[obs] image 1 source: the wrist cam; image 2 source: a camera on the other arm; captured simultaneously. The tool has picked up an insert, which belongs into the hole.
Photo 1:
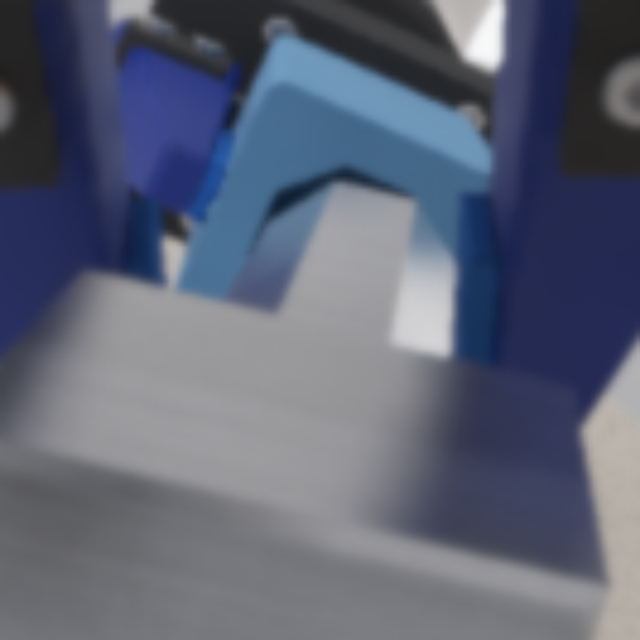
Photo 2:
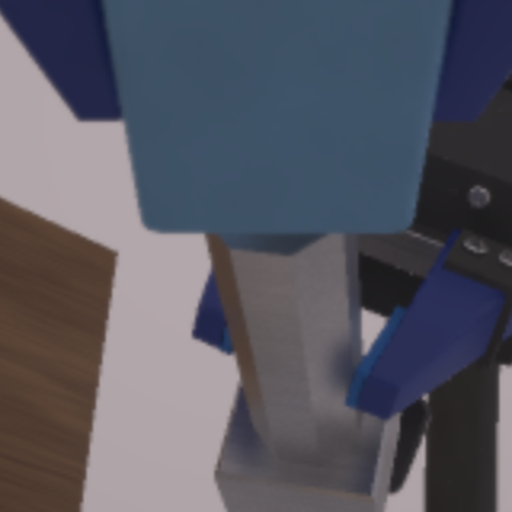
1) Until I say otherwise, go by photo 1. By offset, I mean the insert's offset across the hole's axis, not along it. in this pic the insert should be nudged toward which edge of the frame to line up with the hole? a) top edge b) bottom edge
b
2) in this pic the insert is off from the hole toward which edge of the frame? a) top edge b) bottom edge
a
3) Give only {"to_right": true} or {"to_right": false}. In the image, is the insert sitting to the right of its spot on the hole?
{"to_right": true}
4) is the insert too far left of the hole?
no
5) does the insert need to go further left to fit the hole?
yes
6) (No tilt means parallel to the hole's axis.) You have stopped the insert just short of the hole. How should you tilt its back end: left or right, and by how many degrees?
Right, 6°
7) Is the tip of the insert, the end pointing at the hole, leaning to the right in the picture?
Yes
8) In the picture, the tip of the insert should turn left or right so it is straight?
left
